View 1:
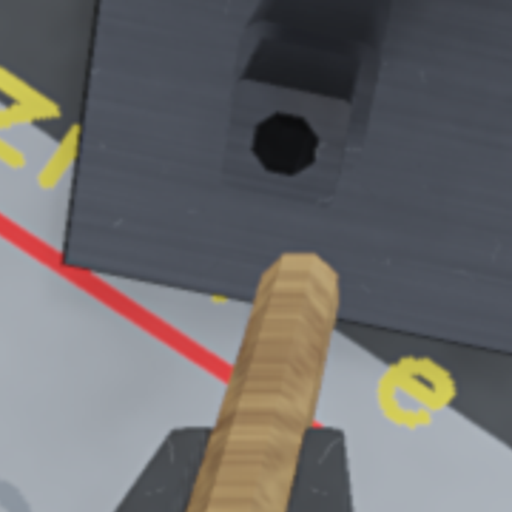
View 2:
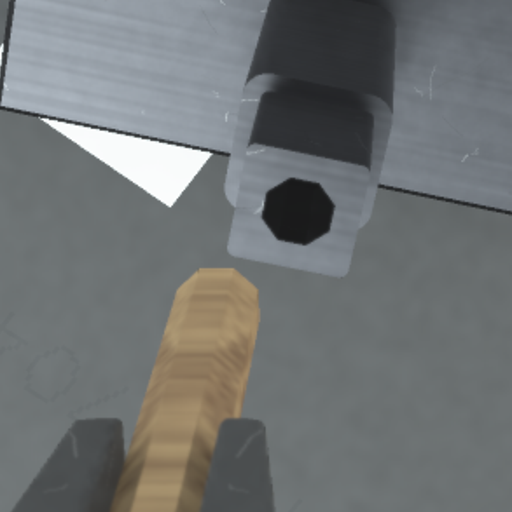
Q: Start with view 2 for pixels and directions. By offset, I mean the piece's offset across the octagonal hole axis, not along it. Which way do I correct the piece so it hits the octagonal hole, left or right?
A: right

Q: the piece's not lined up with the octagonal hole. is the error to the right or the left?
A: to the left

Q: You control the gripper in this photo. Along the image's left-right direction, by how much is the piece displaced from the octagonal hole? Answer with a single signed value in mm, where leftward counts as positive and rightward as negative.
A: +5.4 mm

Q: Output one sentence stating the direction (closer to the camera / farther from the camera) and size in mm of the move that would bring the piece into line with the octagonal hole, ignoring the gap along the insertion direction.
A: Move it 2.6 mm farther from the camera.

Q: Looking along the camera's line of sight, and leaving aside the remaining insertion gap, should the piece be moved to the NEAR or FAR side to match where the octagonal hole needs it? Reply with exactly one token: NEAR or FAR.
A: FAR

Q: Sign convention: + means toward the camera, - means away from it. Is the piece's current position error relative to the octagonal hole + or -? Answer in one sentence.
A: The error is +.
